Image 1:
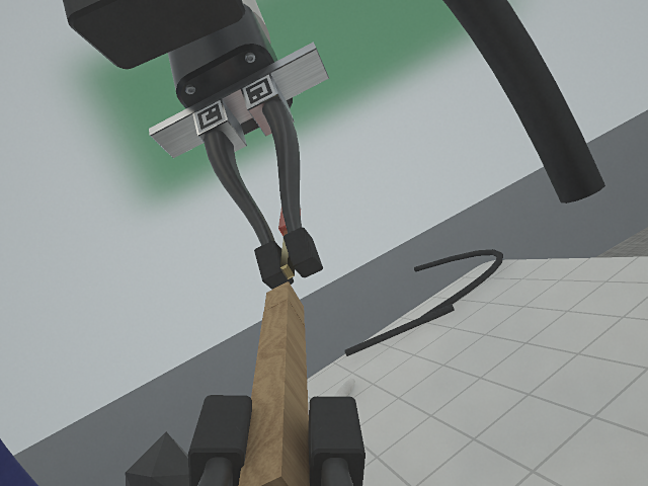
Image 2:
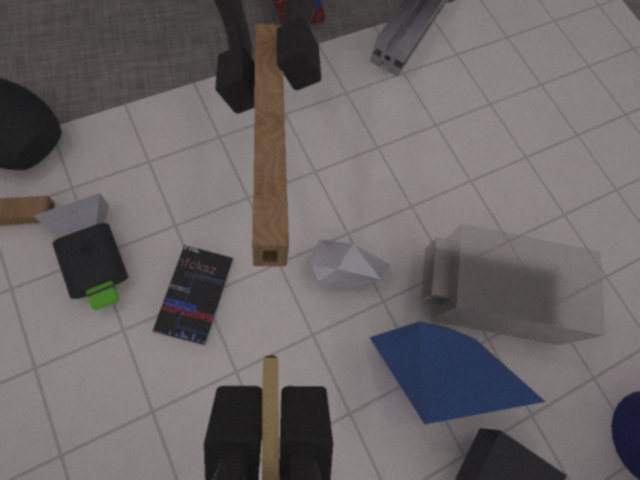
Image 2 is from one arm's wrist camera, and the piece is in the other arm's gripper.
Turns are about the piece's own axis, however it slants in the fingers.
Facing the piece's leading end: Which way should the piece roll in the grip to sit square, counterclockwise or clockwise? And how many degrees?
counterclockwise, 30.7°
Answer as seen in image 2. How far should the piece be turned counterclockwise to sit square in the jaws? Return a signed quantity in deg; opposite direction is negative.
30.7
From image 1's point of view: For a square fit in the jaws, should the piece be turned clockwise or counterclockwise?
clockwise
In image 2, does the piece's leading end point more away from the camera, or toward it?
toward
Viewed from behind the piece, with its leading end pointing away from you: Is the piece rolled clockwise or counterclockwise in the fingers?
counterclockwise
